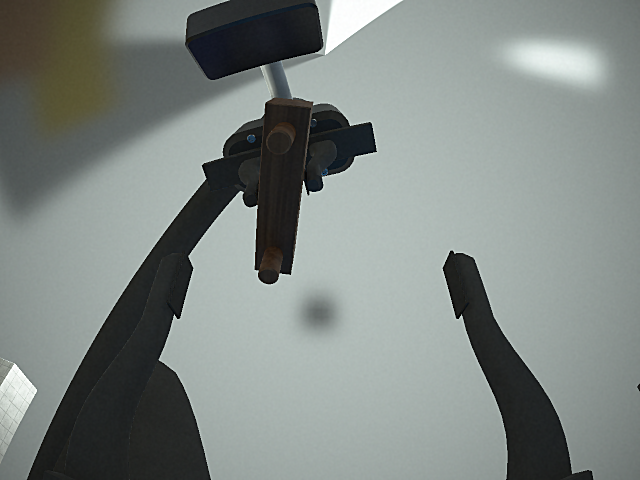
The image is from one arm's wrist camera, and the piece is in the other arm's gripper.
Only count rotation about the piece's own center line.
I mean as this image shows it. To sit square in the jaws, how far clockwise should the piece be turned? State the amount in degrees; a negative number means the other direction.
-20
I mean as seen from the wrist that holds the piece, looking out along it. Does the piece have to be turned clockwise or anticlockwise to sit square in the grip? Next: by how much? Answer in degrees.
clockwise, 20°
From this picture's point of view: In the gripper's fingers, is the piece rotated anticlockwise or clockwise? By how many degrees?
clockwise, 20°
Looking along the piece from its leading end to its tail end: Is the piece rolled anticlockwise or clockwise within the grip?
clockwise
